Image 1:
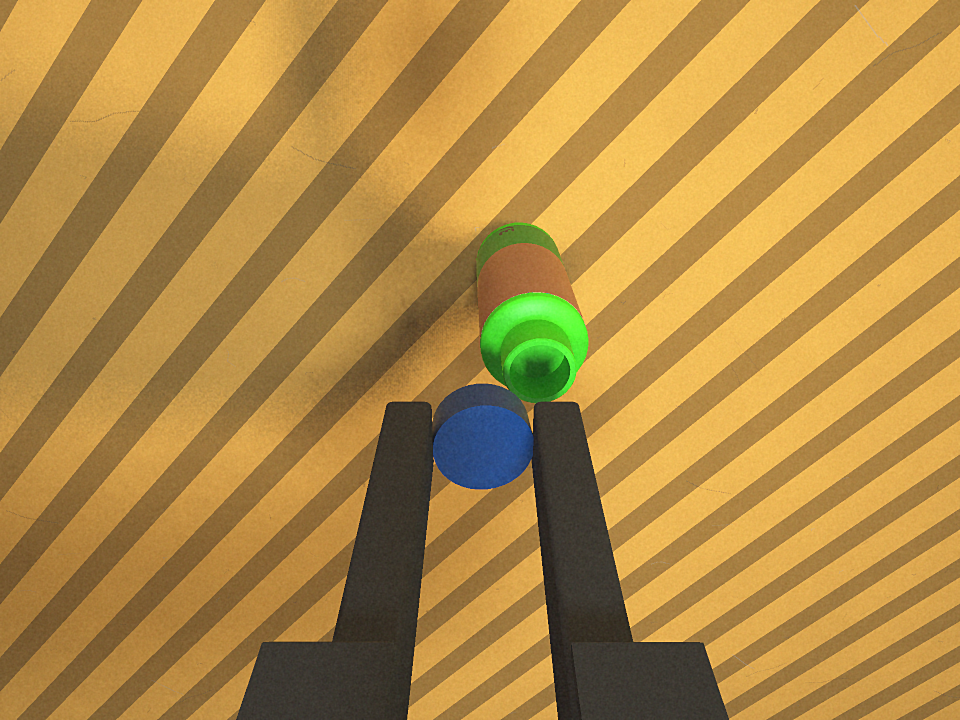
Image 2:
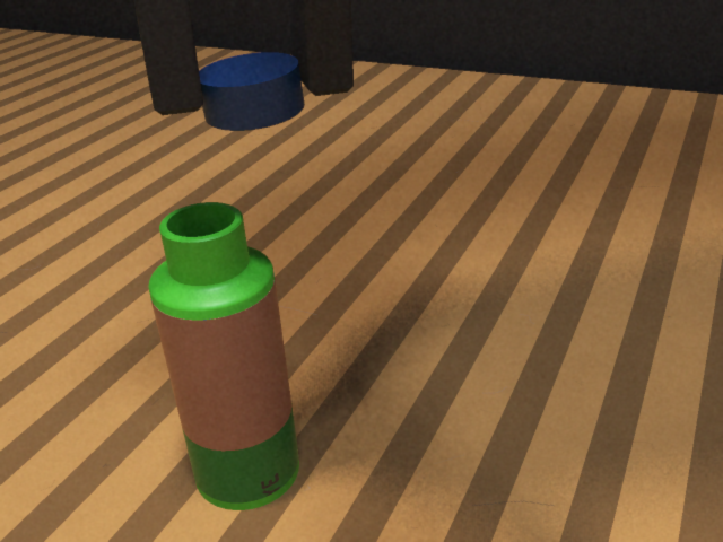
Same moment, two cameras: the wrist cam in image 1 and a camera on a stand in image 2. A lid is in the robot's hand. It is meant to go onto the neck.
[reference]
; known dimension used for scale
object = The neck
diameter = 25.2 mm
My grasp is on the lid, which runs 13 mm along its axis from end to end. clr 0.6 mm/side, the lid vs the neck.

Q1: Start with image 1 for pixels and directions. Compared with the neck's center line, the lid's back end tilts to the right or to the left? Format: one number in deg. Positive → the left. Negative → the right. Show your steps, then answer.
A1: Leading end at (480, 424)
10 mm back along its center line: (483, 443)
If it were straight, that would be at (481, 443)
The difference has a component of 1.8 px to the right
At about 3.47 px/mm, that's 1.8 / 3.47 = 0.5 mm
Its back end leans asin(0.5 / 10) = 3° that way, so its leading end points to the left
So: -3
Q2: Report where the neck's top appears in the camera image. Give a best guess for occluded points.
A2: (539, 372)
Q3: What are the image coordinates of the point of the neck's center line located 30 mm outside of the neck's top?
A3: (549, 420)
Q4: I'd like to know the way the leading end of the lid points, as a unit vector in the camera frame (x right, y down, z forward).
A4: [-0.08, -0.47, 0.88]
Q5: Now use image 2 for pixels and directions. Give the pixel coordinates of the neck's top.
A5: (201, 220)
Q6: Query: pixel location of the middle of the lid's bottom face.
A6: (255, 111)
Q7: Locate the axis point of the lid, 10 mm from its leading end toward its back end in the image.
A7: (248, 77)
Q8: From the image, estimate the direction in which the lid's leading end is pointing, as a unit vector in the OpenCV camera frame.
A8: [0.10, 0.83, 0.54]
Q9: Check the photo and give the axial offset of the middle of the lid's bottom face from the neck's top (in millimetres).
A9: 31.1
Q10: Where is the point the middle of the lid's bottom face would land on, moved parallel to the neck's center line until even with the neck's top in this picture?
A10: (267, 207)
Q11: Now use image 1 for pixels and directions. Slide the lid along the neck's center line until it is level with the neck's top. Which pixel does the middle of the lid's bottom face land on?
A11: (478, 374)
